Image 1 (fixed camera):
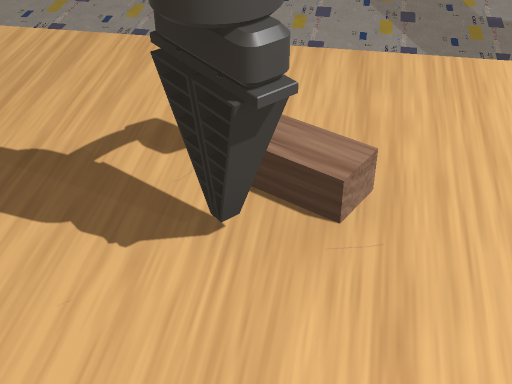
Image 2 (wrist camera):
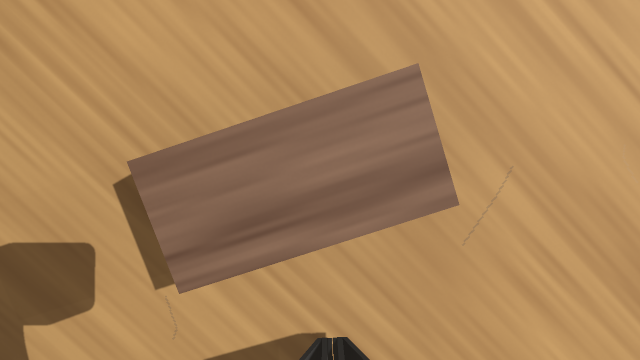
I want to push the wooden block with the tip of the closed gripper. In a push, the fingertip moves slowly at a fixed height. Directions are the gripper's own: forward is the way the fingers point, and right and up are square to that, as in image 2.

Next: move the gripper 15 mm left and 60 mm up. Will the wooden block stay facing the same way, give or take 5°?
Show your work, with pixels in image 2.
The push goes from (332, 354) to (279, 182).
In image 2, it goes mostly up.
The center of mass is at (297, 176).
The push's line passes left of the center of mass.
Pushing up, left of the center of mass, turns it clockwise.
Answer: No.
